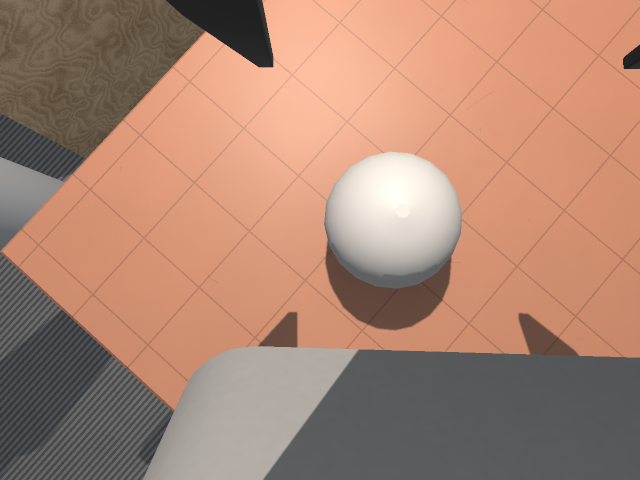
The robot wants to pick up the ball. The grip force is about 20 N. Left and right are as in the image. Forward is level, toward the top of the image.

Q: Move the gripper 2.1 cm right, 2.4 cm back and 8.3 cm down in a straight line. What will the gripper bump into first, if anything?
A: Nothing
